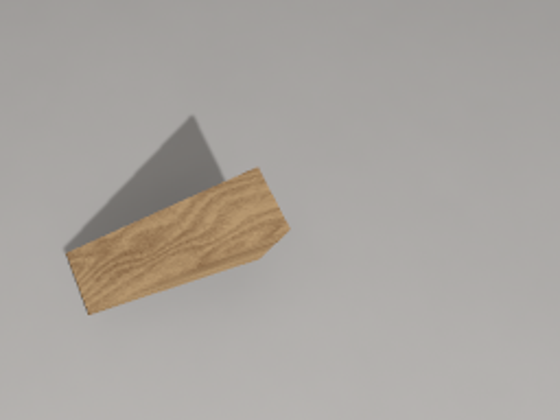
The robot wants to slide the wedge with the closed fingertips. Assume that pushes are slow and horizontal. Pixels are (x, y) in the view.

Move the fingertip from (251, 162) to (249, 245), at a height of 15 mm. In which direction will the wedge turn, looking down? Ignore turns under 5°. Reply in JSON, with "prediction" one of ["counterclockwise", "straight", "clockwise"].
{"prediction": "clockwise"}
